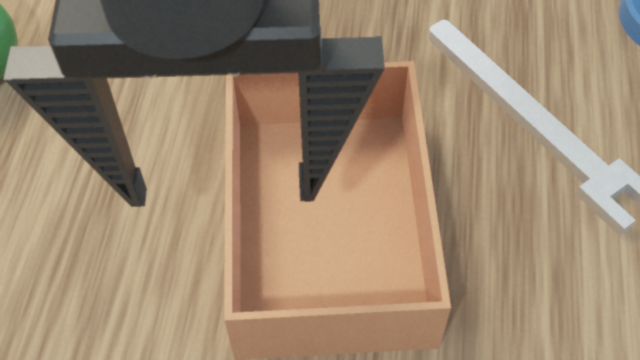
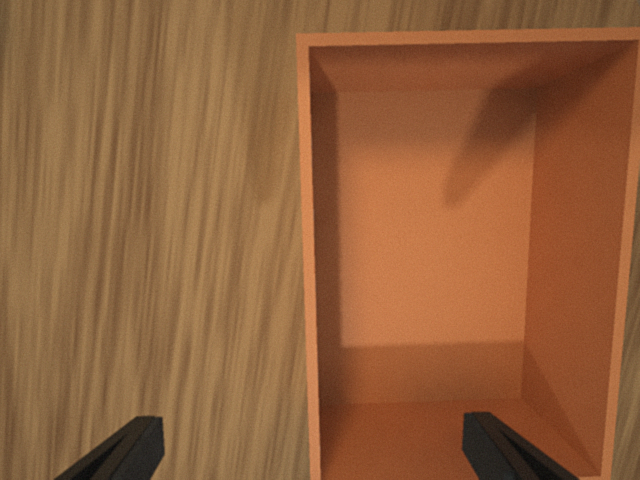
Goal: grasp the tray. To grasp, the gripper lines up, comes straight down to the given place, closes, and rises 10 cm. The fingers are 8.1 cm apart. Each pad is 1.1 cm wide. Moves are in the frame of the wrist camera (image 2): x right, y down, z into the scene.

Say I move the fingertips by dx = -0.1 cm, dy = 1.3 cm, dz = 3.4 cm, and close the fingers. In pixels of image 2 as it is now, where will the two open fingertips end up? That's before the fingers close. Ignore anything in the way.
[202, 417] and [420, 414]

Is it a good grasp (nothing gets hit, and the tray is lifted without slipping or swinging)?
No

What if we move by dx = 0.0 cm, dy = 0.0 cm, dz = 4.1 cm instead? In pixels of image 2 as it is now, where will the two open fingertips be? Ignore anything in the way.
[212, 374] and [419, 372]

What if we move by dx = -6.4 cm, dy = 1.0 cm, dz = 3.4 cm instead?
[32, 409] and [253, 406]

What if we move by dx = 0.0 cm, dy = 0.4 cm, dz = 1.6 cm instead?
[186, 420] and [442, 417]

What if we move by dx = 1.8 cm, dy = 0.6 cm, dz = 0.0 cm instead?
[231, 457] and [527, 453]
